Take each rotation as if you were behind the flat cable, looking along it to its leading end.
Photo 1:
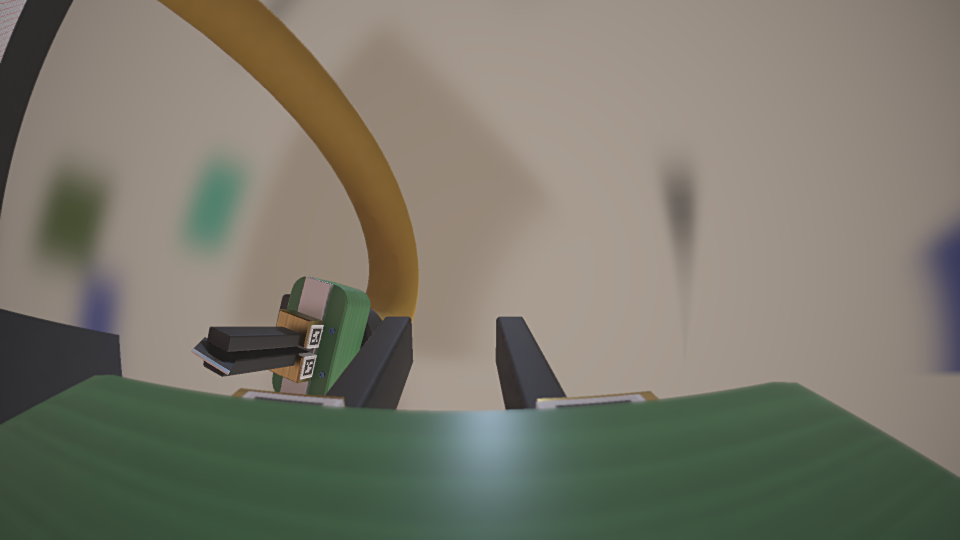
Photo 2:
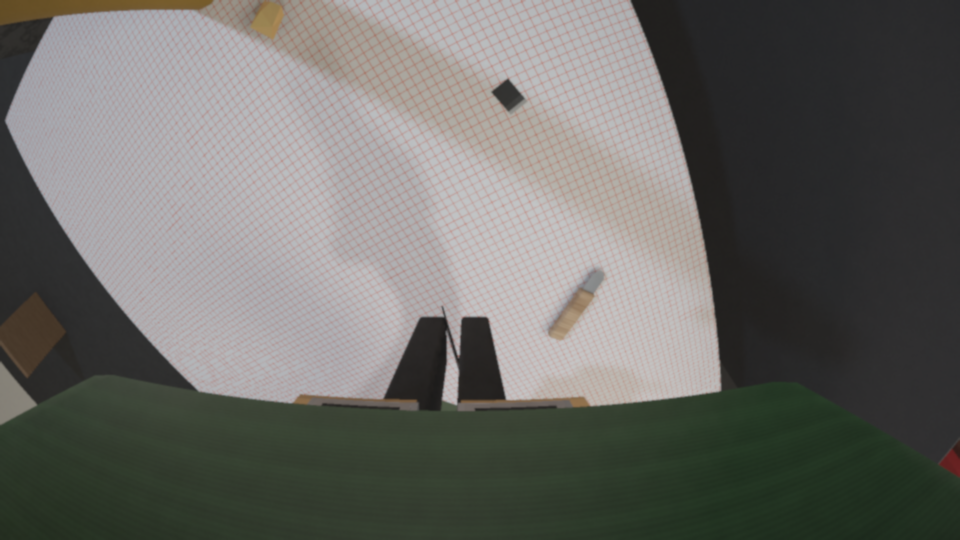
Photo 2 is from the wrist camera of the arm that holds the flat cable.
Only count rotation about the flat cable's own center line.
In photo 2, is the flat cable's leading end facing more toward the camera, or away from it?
Away
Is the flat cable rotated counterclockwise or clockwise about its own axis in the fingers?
Counterclockwise
